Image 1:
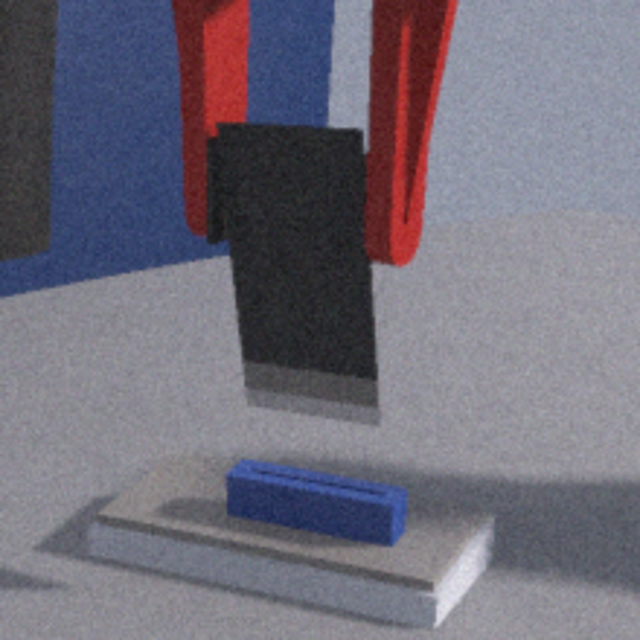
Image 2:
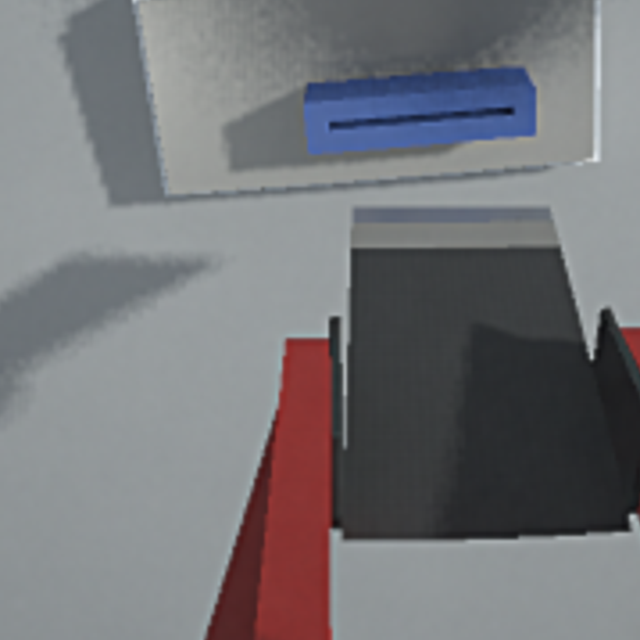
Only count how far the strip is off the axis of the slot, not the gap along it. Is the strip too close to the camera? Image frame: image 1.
Yes.
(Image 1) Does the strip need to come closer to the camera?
No.
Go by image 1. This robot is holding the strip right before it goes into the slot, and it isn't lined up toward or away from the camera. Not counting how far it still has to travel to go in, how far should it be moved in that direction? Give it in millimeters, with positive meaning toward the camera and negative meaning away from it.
-7.8 mm
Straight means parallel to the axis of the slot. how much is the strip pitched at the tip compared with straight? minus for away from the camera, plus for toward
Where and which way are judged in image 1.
-6°
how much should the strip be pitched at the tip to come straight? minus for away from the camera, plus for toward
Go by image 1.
+6°
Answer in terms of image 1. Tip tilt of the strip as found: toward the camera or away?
As found, the tip is tilted 6° away from the camera.
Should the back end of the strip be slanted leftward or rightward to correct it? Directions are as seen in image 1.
It should be slanted rightward.
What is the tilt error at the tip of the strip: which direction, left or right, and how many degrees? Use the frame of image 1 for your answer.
Right, 5°
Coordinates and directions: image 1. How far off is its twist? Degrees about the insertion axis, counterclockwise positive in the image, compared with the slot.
-4
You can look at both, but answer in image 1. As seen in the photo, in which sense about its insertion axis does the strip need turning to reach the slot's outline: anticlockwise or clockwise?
anticlockwise
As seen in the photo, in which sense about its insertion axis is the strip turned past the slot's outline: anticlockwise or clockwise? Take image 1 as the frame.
clockwise
